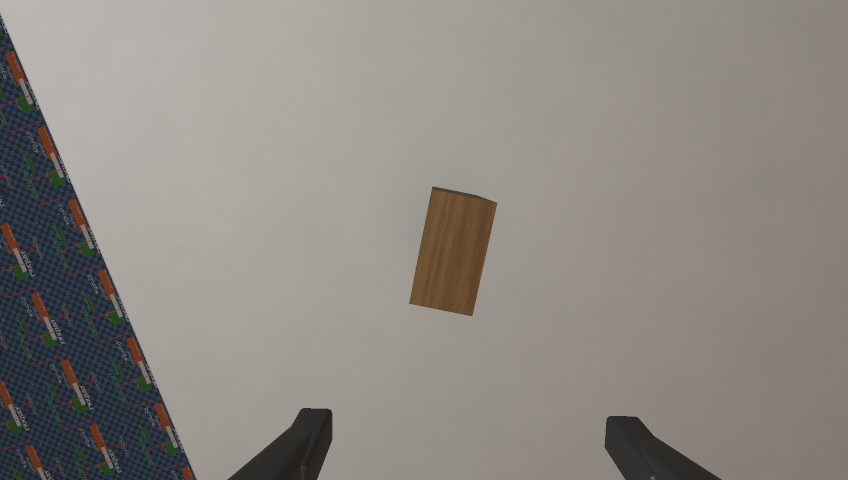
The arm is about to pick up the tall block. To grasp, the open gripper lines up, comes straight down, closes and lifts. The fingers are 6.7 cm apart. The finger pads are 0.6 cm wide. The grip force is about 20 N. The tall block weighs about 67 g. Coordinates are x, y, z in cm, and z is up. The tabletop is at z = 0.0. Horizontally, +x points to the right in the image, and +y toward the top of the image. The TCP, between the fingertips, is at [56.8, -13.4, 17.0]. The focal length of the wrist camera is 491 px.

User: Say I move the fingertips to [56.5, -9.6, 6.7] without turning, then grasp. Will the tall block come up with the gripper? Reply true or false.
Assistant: true

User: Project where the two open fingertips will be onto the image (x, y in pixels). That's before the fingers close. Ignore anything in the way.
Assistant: [370, 228] and [520, 231]
